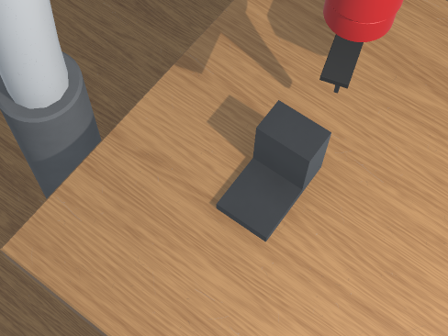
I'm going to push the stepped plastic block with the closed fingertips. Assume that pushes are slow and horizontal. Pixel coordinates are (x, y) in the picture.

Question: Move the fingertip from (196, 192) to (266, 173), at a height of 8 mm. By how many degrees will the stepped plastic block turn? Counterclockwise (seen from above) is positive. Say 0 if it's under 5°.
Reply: 16
